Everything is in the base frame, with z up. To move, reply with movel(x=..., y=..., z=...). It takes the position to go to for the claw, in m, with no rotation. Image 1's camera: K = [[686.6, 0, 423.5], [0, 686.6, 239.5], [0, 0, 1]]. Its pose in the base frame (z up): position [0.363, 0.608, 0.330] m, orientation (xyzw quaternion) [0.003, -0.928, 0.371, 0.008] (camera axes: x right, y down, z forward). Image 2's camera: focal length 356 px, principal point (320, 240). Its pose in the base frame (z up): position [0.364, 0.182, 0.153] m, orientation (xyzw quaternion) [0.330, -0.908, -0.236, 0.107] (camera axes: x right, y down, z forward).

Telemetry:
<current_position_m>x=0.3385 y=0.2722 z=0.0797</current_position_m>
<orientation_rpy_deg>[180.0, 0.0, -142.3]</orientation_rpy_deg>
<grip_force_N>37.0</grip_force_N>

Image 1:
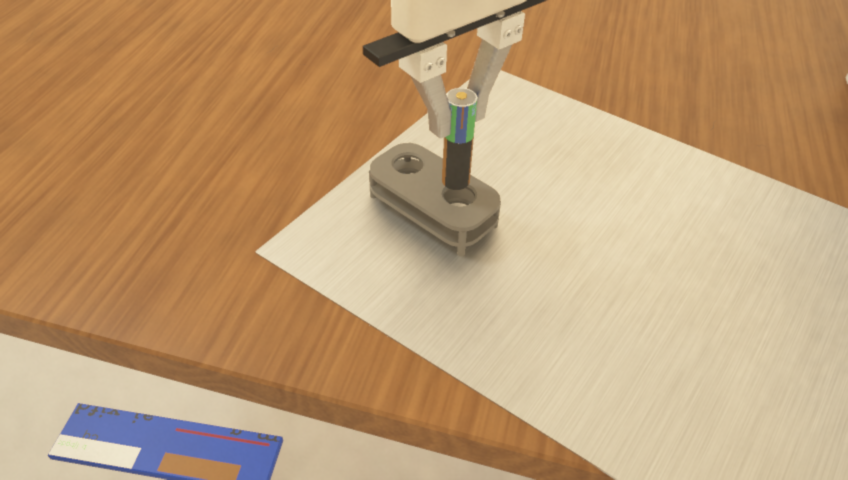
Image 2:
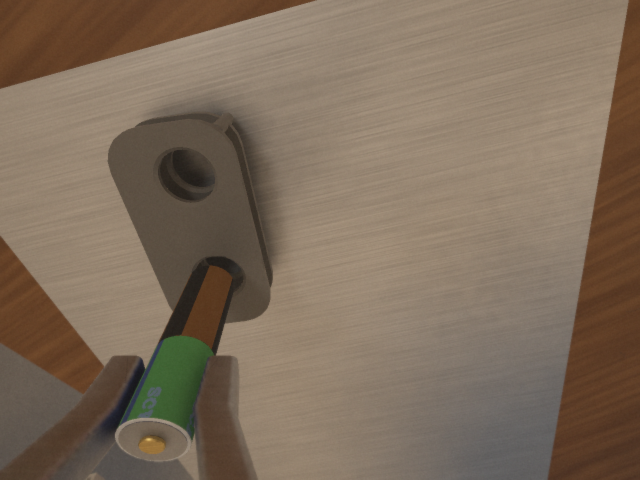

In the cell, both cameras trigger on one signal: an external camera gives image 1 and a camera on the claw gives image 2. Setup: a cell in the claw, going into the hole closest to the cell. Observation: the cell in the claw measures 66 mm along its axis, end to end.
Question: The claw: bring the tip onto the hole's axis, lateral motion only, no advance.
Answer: movel(x=0.3358, y=0.2748, z=0.0797)
